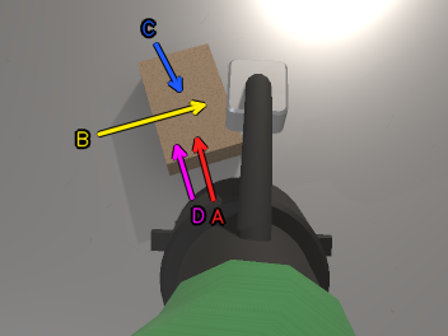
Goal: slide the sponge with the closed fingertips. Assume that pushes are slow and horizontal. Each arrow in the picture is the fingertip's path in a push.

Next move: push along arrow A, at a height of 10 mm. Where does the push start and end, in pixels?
From (213, 199) to (197, 139)

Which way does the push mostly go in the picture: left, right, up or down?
up

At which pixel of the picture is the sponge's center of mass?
(189, 108)

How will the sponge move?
It slides along with almost no turn.
